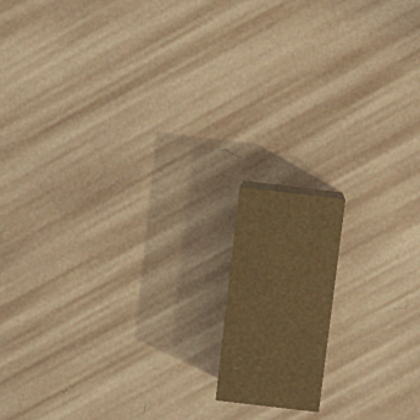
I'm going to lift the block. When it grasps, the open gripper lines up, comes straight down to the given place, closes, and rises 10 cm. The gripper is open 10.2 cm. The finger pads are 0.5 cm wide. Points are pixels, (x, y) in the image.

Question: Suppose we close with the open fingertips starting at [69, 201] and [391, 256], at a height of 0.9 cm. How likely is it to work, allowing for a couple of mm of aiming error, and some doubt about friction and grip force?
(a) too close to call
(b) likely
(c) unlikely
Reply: b
